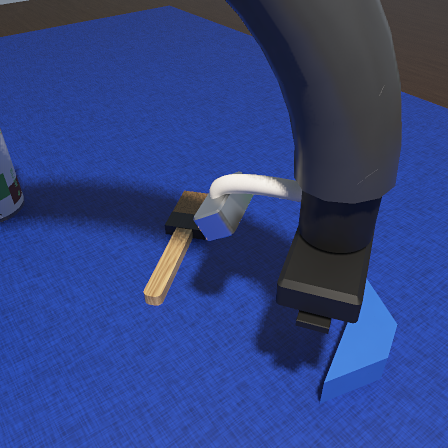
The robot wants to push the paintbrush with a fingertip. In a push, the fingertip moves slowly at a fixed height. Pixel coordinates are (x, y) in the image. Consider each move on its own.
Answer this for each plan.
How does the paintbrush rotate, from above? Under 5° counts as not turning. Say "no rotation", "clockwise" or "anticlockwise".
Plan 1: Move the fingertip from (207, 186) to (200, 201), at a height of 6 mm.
no rotation
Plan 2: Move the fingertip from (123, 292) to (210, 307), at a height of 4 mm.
anticlockwise
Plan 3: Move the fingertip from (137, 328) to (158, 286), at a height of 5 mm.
no rotation
